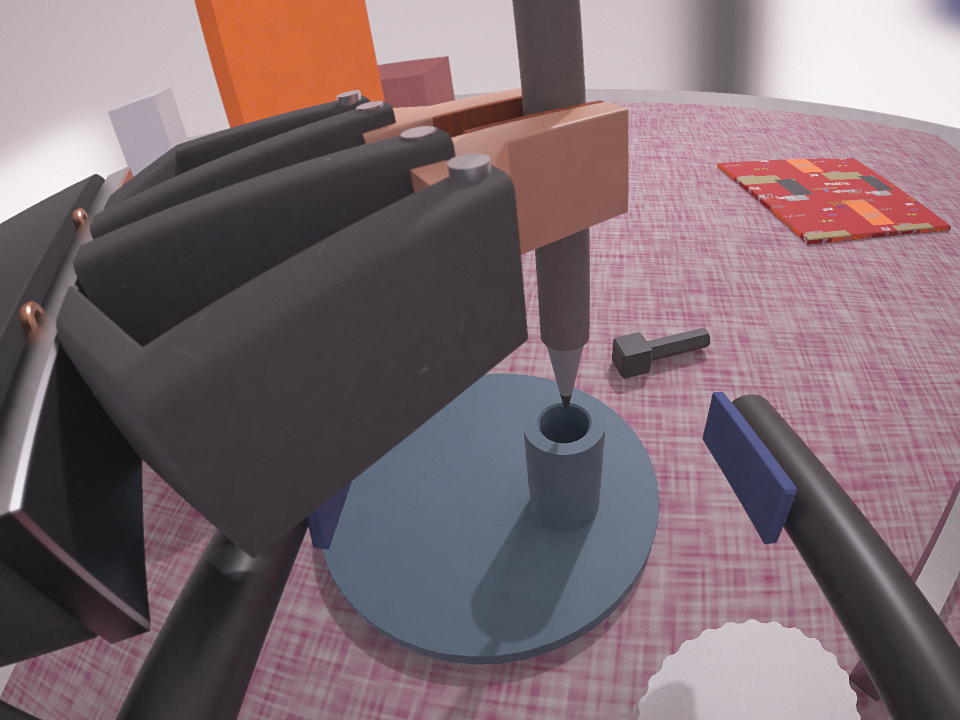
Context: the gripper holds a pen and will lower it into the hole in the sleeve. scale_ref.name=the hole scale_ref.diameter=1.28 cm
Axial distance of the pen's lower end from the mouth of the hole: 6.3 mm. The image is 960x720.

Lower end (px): (566,408)
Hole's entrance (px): (564,422)
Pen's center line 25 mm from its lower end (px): (564,326)
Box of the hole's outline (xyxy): [539, 404, 589, 441]
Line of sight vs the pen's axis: 43 deg
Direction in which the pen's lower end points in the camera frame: [0.12, 0.75, 0.65]
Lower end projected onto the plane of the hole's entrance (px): (566,425)
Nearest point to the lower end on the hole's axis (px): (564,405)
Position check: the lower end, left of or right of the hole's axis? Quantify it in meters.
Right, 0.0005 m
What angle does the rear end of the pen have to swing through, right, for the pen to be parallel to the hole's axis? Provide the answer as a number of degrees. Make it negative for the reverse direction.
0
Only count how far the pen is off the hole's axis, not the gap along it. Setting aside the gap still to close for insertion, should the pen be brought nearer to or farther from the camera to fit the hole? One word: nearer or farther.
farther
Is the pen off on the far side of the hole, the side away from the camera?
No
